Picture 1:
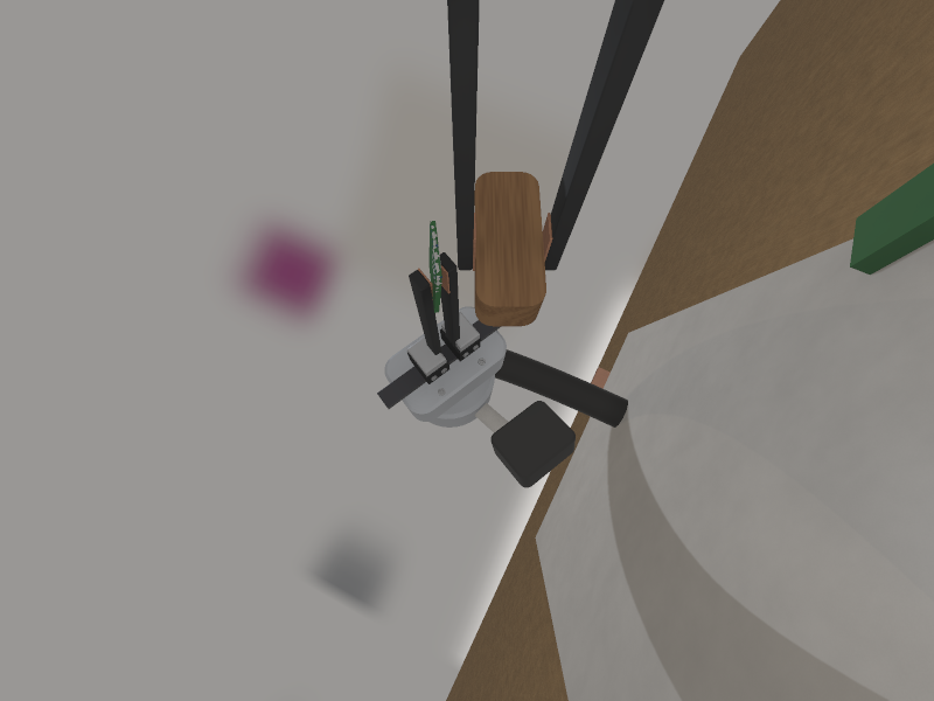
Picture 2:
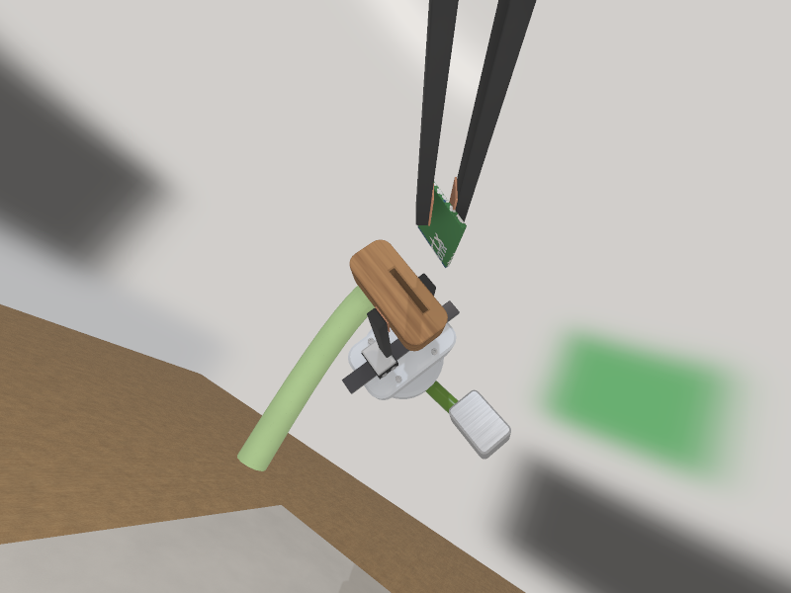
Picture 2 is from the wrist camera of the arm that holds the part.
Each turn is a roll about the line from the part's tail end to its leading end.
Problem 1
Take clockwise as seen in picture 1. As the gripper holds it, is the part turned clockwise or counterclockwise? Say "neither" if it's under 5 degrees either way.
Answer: clockwise
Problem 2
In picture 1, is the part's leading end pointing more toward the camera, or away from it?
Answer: toward
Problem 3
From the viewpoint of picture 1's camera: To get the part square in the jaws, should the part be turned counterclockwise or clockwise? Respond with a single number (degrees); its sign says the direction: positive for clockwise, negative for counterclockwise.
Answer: -31
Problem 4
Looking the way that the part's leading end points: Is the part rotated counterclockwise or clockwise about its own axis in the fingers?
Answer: counterclockwise
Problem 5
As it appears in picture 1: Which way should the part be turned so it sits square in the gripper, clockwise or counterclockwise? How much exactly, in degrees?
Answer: 31 degrees counterclockwise
